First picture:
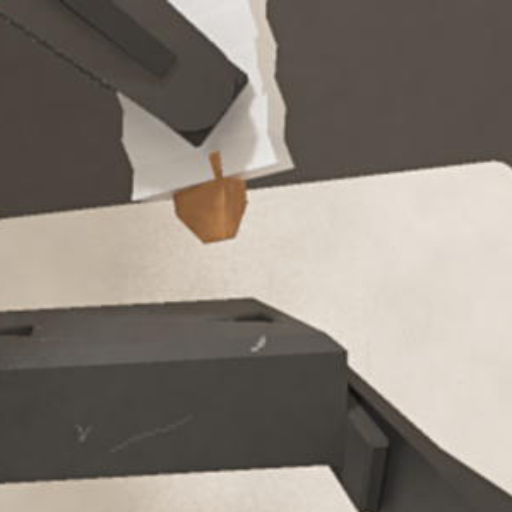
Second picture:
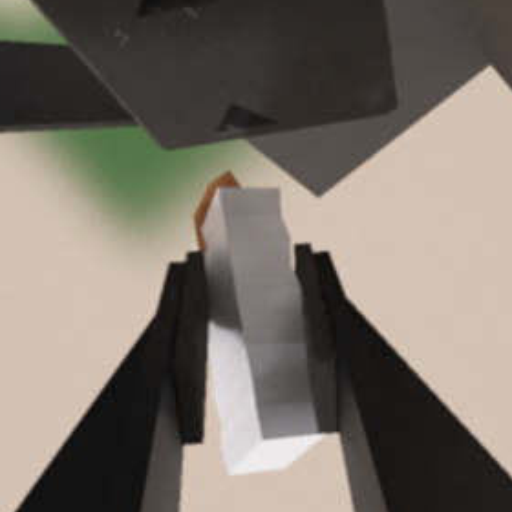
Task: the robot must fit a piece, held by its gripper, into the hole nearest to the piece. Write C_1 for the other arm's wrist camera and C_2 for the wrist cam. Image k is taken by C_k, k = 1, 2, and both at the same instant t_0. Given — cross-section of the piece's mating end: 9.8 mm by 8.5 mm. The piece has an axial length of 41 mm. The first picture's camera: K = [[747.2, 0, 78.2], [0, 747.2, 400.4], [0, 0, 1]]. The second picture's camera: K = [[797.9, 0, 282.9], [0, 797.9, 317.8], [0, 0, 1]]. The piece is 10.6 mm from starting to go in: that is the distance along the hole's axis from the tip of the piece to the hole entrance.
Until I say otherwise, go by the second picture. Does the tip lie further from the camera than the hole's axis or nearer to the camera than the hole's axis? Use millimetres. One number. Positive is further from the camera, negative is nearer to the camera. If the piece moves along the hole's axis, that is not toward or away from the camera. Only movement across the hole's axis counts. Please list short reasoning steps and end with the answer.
The second picture: tip at (225, 179), hole at (242, 121)
The first picture: tip at (221, 240), hole at (250, 317)
Let g be the gap along the axis, d the offset away from the second picture's camera, and s the offset to the right in the second picture
s ≈ -3.1 mm
In the second picture it looks 7.9 mm out along the axis: 0.9 g + 0.44 d + 0.01 s = 7.9
In the first picture it looks -3.7 mm across the axis (right is positive): 1.0 d = -3.7
Solving: g = 10.6 mm, d = -3.7 mm
=> -3.7

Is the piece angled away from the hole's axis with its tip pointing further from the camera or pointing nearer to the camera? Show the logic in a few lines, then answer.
If it were straight, the piece would be seen about 68° from end-on
It's seen about 59° from end-on
Its back end leans 68 - 59 = 9° nearer to the camera, so its tip points further from the camera
=> further

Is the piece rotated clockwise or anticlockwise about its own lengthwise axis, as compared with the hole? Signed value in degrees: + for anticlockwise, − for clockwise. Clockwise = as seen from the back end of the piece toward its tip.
-29
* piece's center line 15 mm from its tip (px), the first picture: (202, 123)
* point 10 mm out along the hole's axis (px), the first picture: (250, 243)
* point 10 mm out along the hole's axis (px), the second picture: (247, 183)
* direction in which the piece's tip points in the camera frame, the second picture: [-0.18, -0.92, 0.36]
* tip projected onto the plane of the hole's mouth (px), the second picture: (220, 111)
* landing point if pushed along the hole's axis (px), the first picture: (221, 321)

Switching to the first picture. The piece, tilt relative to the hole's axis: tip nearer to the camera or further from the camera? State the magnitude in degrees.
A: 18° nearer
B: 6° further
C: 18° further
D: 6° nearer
D

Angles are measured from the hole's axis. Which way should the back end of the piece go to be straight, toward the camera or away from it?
Toward the camera, by 6°.
